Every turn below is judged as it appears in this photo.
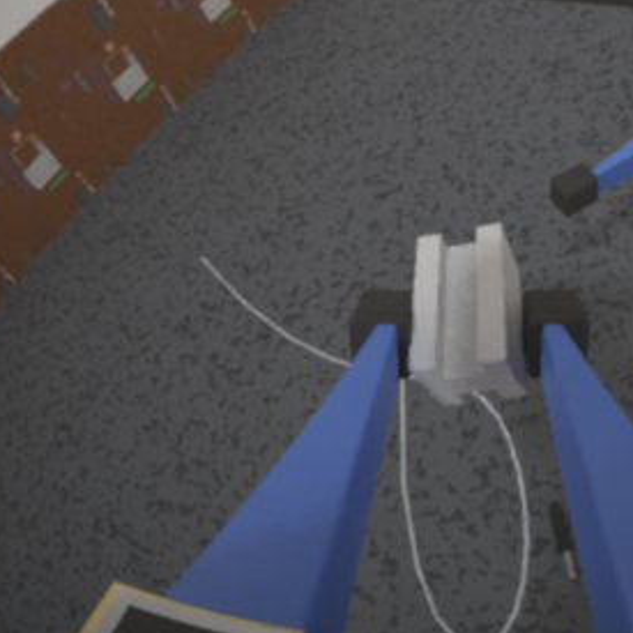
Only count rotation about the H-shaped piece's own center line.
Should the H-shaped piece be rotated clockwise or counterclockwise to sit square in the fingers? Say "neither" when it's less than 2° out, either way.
clockwise
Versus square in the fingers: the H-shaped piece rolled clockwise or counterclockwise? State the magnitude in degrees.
16.3° counterclockwise
